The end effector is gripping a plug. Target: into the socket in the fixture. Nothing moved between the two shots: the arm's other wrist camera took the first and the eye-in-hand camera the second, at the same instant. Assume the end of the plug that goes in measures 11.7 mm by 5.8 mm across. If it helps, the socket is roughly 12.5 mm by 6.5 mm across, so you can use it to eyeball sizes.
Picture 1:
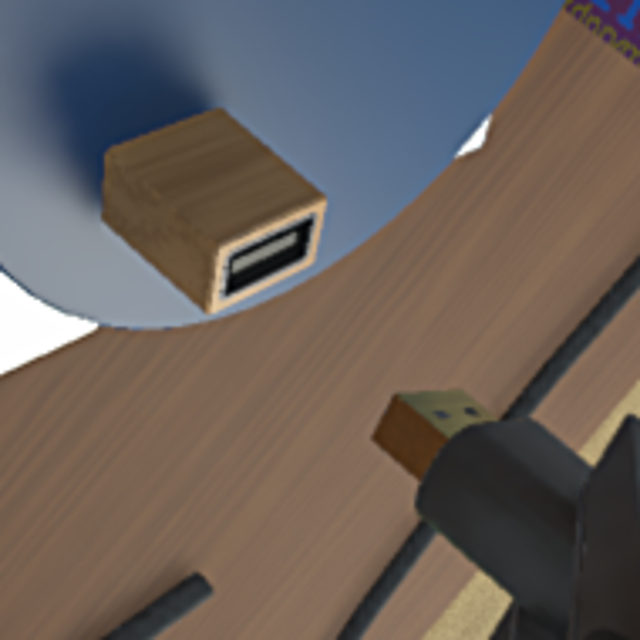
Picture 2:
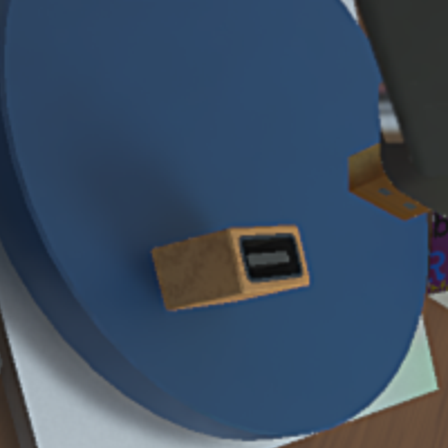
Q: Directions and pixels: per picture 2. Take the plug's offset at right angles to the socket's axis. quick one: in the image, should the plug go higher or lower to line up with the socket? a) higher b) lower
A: b
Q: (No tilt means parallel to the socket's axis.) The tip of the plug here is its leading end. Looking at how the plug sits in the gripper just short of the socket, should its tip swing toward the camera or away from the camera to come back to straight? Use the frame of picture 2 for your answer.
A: Its tip should swing 3° toward the camera.
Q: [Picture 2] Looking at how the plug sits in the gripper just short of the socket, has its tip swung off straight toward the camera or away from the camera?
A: Its tip has swung 3° away from the camera.
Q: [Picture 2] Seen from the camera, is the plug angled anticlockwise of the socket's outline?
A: No
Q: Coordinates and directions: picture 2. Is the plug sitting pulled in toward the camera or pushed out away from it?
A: Pulled in toward the camera, 6 mm.
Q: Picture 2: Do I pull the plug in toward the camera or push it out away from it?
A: Push it out away from the camera, 6 mm.
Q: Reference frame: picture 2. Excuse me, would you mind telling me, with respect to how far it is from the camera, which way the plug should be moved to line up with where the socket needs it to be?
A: Farther from the camera
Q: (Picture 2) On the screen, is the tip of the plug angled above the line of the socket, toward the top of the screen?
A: No
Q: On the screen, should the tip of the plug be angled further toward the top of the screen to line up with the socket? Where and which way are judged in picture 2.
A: Yes
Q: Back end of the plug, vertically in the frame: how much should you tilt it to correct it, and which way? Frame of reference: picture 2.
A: 6°, down
